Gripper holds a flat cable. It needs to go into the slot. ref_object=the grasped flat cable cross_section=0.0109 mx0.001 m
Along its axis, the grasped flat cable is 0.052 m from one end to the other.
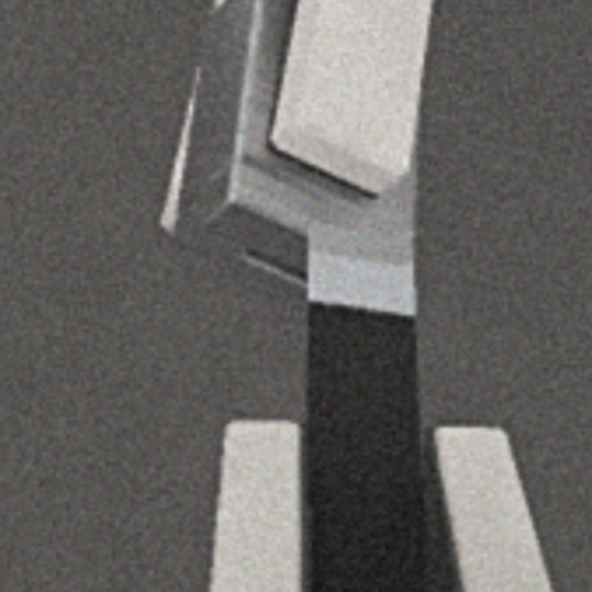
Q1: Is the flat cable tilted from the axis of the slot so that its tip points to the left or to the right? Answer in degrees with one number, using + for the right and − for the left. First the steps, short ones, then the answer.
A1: Tip at (360, 233)
30 mm back along its center line: (364, 487)
If it were straight, that would be at (343, 505)
The difference has a component of 19.7 px to the right
At about 10.92 px/mm, that's 19.7 / 10.92 = 1.8 mm
Its back end leans asin(1.8 / 30) = 3° that way, so its tip points to the left
=> -3

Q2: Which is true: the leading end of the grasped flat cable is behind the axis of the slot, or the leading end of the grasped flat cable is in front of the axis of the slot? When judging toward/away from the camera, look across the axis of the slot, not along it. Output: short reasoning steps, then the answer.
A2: Tip at (360, 233), slot at (290, 272)
Gap along the axis ≈ 2.6 mm
Pushed straight in, it lands at (361, 213)
Its miss has a component of 65.9 px toward the viewer
Scale that way ≈ 5.65 px/mm
Offset = 65.9 / 5.65 = 11.7 mm
=> in front

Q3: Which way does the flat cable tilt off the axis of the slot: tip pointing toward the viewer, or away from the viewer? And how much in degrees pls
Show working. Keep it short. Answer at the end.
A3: If it were straight, the flat cable would be seen about 54° from end-on
It's seen about 48° from end-on
Its back end leans 54 - 48 = 6° toward the viewer, so its tip points away from the viewer
=> away, 6°

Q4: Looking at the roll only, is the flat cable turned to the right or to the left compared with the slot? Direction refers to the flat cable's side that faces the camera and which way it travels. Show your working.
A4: Across its tip, its midline runs from (309, 225) to (410, 241)
Matched to the slot, that would run from (316, 213) to (403, 253)
So it's rolled about 20° to the left
=> left

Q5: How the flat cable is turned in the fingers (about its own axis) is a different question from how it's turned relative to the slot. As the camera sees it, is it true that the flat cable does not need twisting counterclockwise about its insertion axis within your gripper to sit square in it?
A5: No

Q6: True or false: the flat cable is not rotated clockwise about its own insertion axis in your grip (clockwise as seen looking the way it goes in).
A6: False

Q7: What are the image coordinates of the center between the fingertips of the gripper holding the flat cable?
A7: (363, 502)

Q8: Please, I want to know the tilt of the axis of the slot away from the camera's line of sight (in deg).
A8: 55°

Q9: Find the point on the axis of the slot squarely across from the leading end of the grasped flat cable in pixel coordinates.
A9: (288, 293)
